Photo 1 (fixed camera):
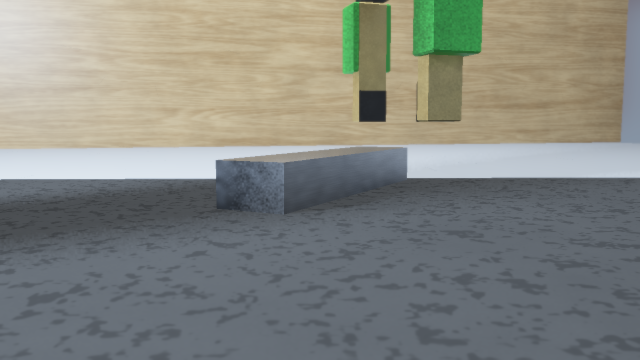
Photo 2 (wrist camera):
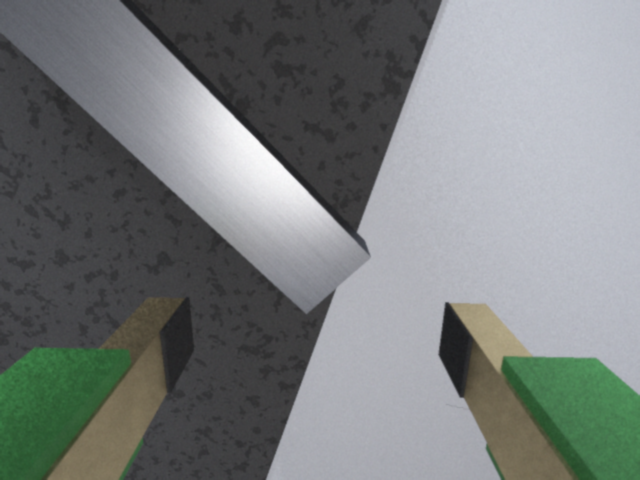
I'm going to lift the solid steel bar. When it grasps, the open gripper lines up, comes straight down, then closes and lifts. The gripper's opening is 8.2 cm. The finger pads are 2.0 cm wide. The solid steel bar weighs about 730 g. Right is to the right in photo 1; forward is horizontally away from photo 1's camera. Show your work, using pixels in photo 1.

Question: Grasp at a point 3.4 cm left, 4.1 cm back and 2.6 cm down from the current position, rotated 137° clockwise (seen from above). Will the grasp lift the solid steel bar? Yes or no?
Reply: Open fingertips: [283, 166] and [418, 172]
Their height above the table: 1.0 cm
Way in: clear.
The fingers overlap it by 1.0 cm from their tips.
Width at the pads: 3.2 cm
Once gripped, the pads press on it head-on.
Weight: about 730 g
Center of mass: [331, 171], 2.1 cm horizontally from the middle of where it's gripped
The pads can hold that.
Answer: Yes
